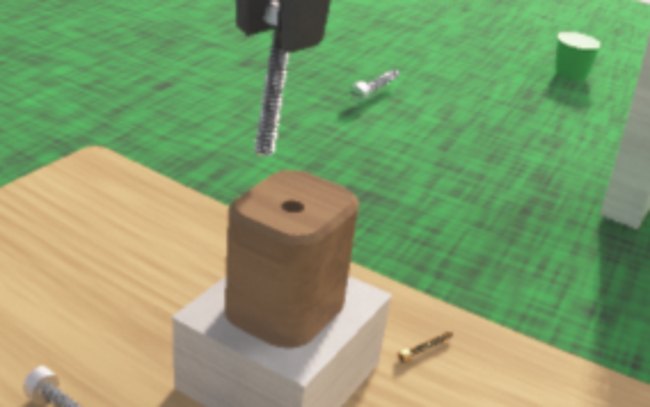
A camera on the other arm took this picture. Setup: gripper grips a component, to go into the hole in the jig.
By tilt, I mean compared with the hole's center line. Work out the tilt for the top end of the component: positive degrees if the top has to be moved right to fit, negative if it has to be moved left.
-4°
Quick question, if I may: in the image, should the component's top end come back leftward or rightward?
It should come back 4° leftward.
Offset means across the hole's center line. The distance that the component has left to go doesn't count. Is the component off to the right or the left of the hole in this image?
The left
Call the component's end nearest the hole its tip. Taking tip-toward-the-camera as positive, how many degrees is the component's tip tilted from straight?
9 degrees
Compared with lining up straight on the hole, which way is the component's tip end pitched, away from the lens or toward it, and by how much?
Toward the lens, 9°
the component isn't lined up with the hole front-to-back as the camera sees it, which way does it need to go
forward, toward the camera
